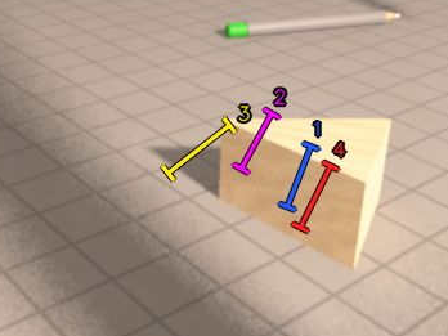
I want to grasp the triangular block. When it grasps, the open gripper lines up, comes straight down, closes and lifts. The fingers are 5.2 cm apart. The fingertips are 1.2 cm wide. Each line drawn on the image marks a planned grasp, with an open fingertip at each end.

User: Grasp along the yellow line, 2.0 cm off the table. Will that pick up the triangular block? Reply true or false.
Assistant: false
